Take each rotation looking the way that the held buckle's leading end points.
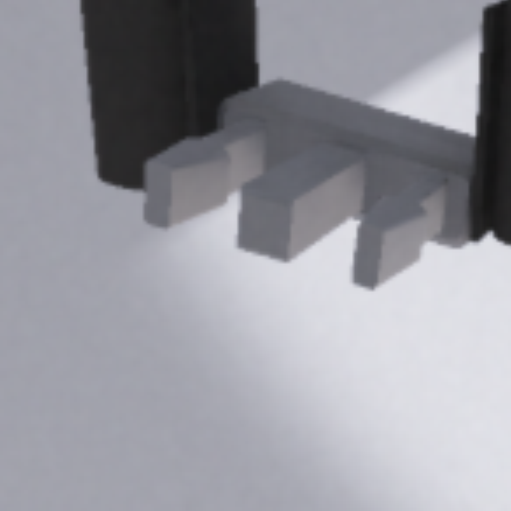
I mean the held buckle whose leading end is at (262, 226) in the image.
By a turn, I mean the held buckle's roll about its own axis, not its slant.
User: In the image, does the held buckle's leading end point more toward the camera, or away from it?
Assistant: toward
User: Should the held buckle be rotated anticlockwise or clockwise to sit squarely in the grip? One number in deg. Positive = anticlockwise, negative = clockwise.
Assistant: -7
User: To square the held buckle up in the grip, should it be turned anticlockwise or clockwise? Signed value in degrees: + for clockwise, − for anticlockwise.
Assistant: 7
